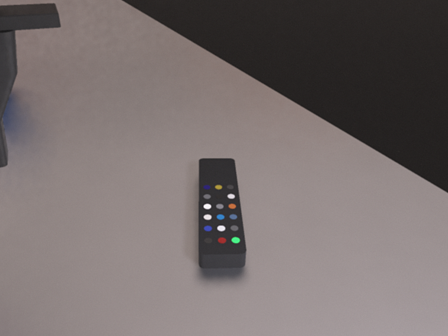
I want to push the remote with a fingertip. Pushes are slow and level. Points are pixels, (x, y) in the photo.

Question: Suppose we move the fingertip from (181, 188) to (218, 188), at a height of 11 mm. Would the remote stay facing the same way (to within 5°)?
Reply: No

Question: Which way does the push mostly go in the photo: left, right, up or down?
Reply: right
